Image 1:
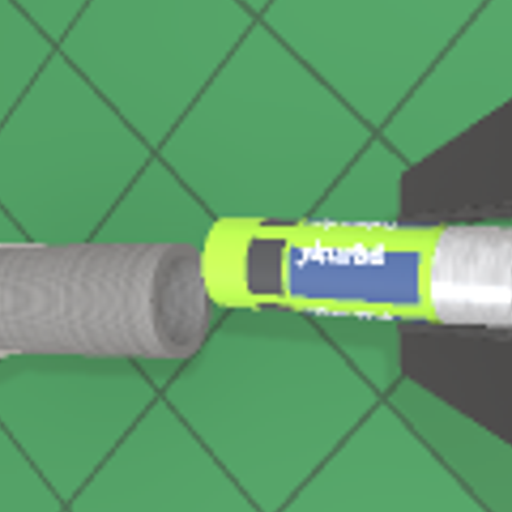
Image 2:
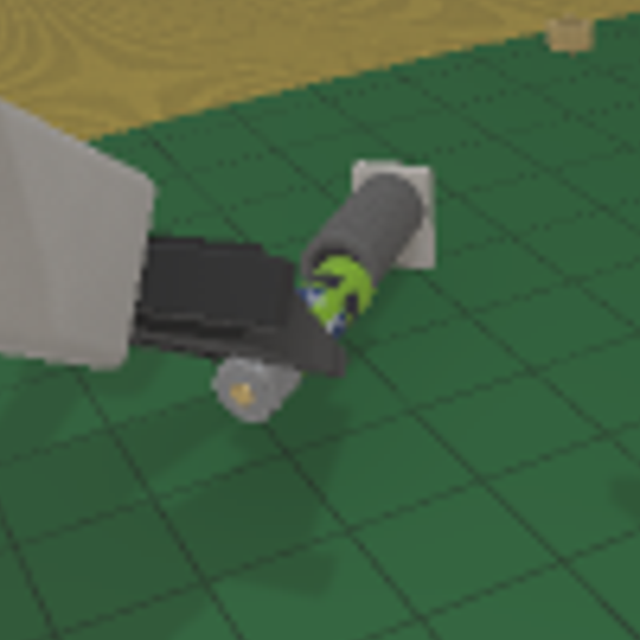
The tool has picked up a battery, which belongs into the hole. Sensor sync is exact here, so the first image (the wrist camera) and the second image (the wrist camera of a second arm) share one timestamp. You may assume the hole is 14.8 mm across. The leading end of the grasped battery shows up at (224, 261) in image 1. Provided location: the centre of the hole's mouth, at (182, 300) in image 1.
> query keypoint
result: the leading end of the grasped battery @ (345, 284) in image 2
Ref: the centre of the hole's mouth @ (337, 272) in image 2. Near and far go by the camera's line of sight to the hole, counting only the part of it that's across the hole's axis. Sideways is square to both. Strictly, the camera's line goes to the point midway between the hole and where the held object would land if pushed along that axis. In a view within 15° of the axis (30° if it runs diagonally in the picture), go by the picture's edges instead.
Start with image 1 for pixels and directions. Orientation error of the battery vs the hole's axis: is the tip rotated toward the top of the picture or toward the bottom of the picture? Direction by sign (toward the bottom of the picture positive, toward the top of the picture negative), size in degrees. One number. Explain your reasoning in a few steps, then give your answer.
Tip at (224, 261)
30 mm back along its center line: (397, 271)
If it were straight, that would be at (399, 259)
The difference has a component of 11.9 px toward the bottom of the picture
At about 6.75 px/mm, that's 11.9 / 6.75 = 1.8 mm
Its rear end leans asin(1.8 / 30) = 3° that way, so its tip points toward the top of the picture
Answer: -3
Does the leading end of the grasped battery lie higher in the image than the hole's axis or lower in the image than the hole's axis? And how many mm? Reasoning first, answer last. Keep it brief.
Tip at (224, 261), hole at (182, 300)
Gap along the axis ≈ 9.7 mm
Pushed straight in, it lands at (173, 261)
Its miss has a component of 38.7 px toward the top of the picture
Scale that way ≈ 6.08 px/mm
Offset = 38.7 / 6.08 = 6.4 mm
Answer: Higher, 6.4 mm
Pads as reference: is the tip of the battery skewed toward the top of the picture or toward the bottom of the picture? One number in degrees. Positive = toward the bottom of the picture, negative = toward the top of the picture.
-3
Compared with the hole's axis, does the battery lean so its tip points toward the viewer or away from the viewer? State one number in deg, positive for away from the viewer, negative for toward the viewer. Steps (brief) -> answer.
If it were straight, the battery would be seen about 60° from end-on
It's seen about 59° from end-on
Its rear end leans 60 - 59 = 1° toward the viewer, so its tip points away from the viewer
Answer: 1
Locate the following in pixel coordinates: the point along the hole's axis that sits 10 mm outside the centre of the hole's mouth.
(234, 300)
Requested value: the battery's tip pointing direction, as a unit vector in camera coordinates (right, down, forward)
[-0.86, -0.06, 0.50]
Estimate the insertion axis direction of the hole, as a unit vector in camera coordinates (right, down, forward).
[-0.88, 0.00, 0.48]
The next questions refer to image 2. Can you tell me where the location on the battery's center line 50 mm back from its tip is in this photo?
(244, 393)
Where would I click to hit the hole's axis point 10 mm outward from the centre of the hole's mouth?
(321, 292)
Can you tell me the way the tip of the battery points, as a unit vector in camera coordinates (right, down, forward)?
[0.33, -0.50, 0.80]
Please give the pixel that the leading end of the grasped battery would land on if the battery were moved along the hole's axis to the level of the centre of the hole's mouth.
(360, 265)
